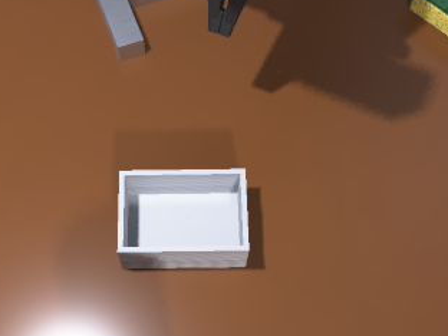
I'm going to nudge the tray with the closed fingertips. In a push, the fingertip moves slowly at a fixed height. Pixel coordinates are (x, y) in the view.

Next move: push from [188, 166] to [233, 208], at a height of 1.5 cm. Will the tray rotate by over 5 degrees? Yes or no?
Yes
